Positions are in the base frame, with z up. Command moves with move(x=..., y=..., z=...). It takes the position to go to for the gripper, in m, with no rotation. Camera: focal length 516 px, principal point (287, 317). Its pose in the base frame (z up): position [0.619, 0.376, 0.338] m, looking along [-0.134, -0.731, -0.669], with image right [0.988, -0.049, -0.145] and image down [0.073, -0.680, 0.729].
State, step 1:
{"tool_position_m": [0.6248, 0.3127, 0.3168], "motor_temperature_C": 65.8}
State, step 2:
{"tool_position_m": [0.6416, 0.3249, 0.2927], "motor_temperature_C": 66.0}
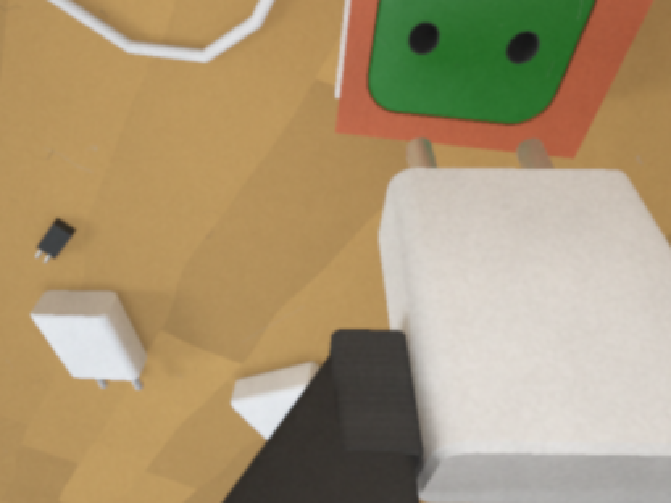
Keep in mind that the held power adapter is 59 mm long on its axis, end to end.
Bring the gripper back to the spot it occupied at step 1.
move(x=0.6248, y=0.3127, z=0.3168)
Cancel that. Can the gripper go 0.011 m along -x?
move(x=0.6306, y=0.3249, z=0.2927)
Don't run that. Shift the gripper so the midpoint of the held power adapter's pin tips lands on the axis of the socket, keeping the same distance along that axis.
move(x=0.6422, y=0.3329, z=0.2927)
